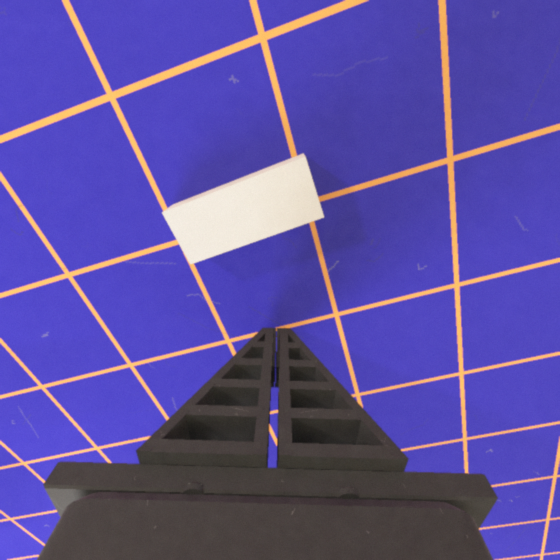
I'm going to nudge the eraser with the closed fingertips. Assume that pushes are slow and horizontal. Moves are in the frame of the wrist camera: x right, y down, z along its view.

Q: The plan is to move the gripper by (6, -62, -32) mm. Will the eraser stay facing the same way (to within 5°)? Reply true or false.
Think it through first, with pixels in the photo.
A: The push goes from (276, 337) to (293, 169).
In the photo, it goes mostly up.
The center of mass is at (244, 210).
The push's line passes right of the center of mass.
Pushing up, right of the center of mass, turns it counterclockwise.
Answer: false

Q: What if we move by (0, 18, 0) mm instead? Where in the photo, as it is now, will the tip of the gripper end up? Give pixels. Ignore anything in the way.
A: (276, 378)
